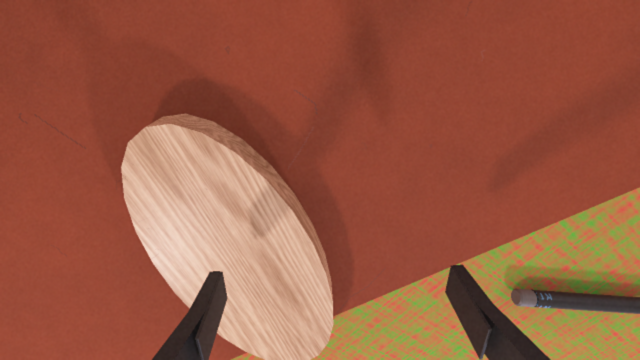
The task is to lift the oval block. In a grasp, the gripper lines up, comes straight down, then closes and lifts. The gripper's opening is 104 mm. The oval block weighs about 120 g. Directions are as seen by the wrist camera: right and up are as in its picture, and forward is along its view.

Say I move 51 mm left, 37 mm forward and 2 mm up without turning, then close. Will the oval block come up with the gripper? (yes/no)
yes

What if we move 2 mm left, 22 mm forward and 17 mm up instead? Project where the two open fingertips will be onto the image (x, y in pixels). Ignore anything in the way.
(233, 240) and (426, 235)

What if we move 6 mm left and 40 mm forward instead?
(235, 262) and (409, 257)
